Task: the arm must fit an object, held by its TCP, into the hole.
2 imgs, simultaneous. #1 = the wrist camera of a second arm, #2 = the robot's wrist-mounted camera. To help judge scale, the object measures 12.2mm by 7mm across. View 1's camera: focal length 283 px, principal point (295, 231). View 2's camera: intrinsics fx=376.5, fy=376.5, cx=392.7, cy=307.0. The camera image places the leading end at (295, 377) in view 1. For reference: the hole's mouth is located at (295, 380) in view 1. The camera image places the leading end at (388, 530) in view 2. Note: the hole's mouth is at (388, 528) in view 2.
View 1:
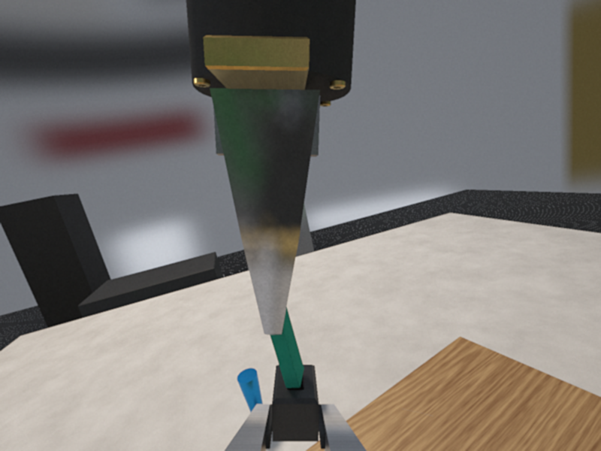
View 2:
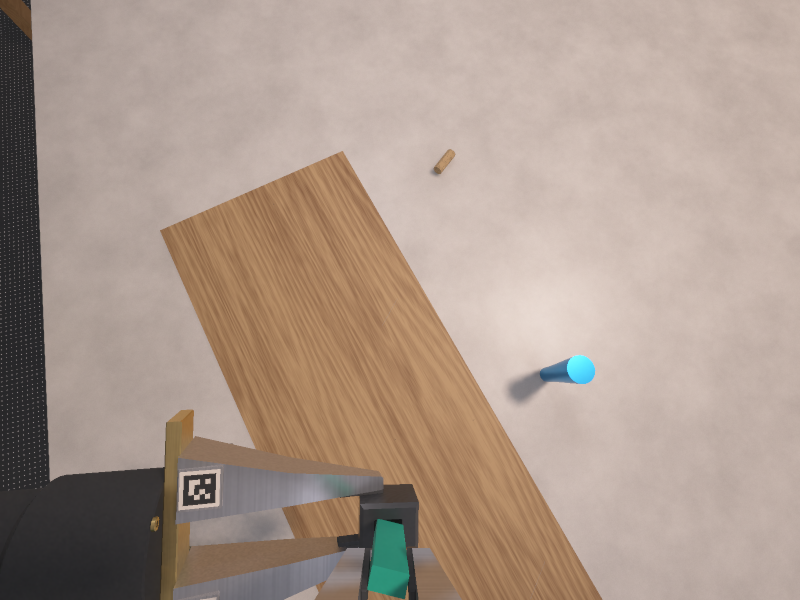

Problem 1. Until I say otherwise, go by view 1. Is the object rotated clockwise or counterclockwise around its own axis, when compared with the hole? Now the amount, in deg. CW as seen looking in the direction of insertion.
12.4° clockwise
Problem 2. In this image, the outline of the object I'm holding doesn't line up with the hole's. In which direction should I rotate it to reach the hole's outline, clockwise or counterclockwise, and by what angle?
Counterclockwise, 12.4°.
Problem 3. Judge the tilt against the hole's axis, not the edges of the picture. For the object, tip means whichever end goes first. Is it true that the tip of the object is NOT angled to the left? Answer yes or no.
yes
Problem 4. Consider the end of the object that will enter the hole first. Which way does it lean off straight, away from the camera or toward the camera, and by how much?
Away from the camera, 5.9°
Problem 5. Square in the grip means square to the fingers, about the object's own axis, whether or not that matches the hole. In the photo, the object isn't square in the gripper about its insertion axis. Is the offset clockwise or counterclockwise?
Clockwise
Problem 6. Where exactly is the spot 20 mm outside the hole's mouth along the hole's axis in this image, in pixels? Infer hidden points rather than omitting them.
(295, 343)
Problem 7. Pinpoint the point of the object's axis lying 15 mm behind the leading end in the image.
(287, 352)
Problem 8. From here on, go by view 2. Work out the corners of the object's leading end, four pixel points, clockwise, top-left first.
(377, 518), (403, 524), (400, 541), (373, 535)
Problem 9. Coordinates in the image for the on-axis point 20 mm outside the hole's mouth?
(393, 555)
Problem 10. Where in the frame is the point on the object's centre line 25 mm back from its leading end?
(388, 549)
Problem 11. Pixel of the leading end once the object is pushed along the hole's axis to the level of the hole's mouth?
(388, 528)
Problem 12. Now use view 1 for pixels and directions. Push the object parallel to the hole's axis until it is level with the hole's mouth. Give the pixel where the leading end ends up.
(295, 380)
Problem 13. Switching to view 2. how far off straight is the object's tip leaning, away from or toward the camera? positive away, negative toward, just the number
+14.7°
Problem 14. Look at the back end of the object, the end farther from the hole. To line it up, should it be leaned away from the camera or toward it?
Away
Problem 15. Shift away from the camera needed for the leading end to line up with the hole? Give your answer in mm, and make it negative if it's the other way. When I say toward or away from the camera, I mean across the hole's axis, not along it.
0
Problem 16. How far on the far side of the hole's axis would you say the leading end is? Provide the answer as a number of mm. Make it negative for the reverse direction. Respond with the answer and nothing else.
0
